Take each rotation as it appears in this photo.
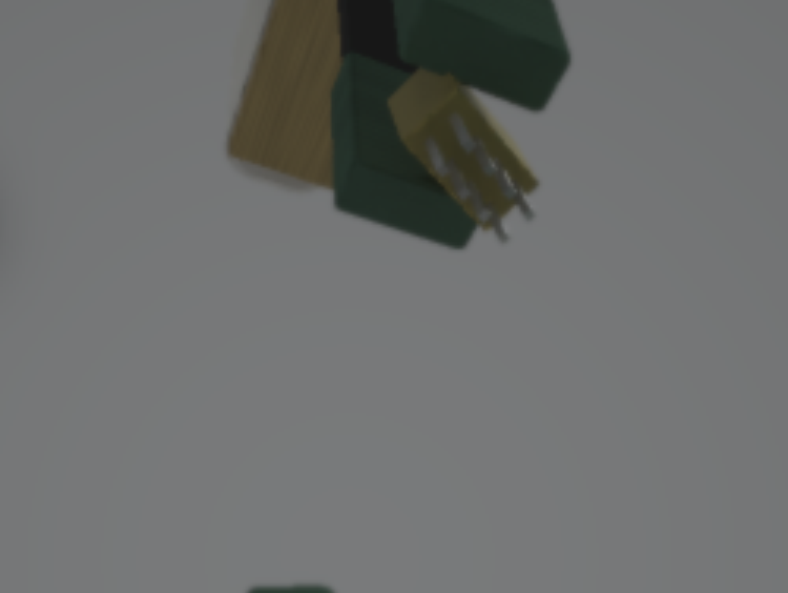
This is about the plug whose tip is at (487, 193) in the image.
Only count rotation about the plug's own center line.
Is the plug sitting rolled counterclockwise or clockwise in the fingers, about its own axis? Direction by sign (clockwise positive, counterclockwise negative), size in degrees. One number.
25
